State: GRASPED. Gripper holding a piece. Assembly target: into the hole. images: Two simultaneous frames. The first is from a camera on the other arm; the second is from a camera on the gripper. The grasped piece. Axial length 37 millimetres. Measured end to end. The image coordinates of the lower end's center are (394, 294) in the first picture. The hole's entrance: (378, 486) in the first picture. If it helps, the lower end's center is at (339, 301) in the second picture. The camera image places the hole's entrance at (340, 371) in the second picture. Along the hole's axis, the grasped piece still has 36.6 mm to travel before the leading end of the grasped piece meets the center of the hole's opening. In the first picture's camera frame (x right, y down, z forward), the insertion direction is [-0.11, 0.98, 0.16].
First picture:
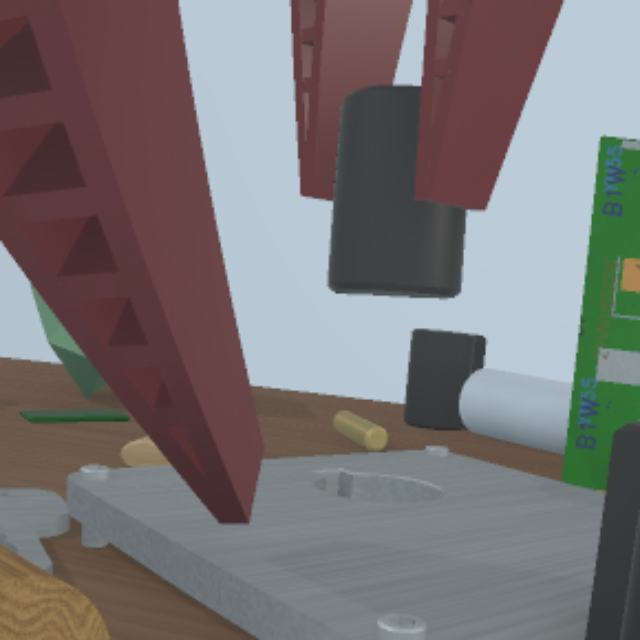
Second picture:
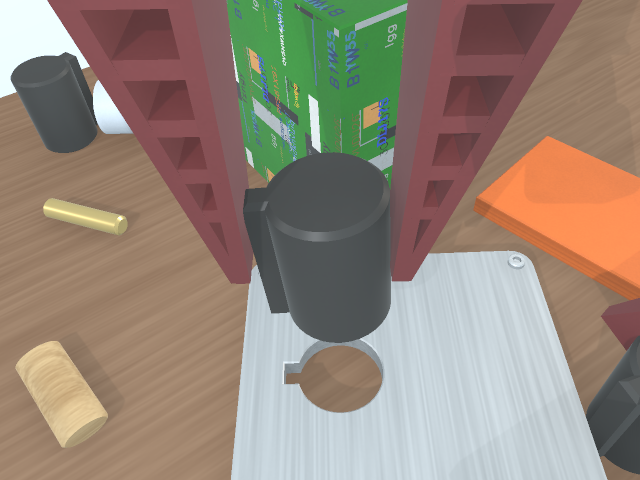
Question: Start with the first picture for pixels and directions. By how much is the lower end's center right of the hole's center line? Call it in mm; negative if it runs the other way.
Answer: -1
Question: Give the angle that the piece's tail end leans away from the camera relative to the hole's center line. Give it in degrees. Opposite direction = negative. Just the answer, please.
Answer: 2
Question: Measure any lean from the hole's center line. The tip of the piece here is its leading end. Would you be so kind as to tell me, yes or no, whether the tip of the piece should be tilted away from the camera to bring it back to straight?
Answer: Yes
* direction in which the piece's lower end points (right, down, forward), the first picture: [-0.07, 0.99, 0.12]
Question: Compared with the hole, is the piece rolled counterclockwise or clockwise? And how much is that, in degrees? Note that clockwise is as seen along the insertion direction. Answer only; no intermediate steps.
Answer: 0 degrees
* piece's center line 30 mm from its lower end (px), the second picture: (328, 214)
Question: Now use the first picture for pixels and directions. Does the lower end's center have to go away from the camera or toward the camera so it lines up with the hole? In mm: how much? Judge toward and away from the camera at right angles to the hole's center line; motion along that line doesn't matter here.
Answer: away, 1 mm
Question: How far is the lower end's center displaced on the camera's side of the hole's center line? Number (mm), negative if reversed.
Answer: 1
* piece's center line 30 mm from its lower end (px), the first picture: (405, 135)
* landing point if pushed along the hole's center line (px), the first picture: (375, 488)
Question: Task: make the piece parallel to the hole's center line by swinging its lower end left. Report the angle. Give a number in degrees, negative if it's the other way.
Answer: 2
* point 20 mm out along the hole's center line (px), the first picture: (388, 382)
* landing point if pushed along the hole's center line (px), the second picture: (342, 374)
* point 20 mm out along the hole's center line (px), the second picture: (338, 334)
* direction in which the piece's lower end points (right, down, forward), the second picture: [0.10, 0.66, 0.74]
